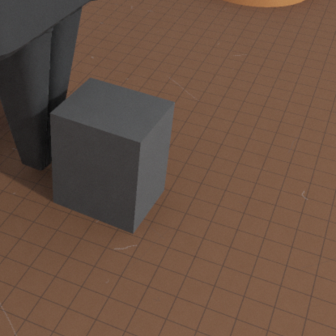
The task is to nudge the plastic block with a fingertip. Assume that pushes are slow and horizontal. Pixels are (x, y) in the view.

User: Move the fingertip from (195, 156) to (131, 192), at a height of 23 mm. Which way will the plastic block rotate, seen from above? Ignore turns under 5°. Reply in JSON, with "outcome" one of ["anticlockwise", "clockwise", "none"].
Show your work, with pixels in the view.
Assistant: In the view, it goes mostly left.
The center of mass is at (111, 154).
The push's line passes below the center of mass.
Pushing left, below the center of mass, turns it clockwise.
Answer: {"outcome": "clockwise"}
